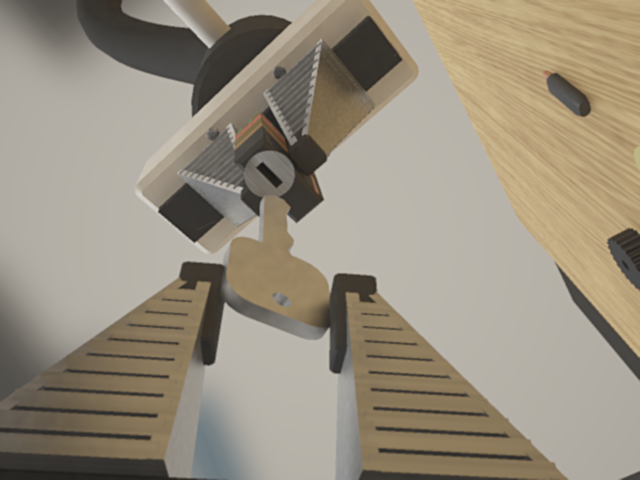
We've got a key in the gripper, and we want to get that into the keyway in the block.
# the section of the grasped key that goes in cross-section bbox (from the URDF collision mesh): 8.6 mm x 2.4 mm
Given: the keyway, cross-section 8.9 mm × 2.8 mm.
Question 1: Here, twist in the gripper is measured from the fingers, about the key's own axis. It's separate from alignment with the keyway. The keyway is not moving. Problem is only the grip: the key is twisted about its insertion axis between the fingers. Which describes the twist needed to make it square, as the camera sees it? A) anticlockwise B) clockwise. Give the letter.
A
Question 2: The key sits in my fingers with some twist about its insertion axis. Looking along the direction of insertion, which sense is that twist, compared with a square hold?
Clockwise
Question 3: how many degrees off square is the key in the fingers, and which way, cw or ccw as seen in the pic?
23° cw
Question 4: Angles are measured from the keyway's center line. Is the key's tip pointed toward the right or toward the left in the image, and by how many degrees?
Toward the right, 3°
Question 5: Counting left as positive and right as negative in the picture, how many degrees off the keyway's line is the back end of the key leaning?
3°
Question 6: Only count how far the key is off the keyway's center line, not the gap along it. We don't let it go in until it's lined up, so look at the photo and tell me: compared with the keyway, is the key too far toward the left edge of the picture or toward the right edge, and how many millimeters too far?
Toward the right edge, 1.0 mm
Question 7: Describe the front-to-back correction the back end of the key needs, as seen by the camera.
Leaning toward the camera
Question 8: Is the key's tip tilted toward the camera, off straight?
Yes.
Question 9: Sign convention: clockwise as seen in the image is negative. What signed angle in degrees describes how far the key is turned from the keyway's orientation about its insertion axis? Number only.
21
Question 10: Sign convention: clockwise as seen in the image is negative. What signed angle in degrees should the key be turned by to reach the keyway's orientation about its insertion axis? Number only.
-21
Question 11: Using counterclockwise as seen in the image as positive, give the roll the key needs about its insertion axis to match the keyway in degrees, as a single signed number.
-21
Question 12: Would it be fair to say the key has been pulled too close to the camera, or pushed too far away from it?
pushed
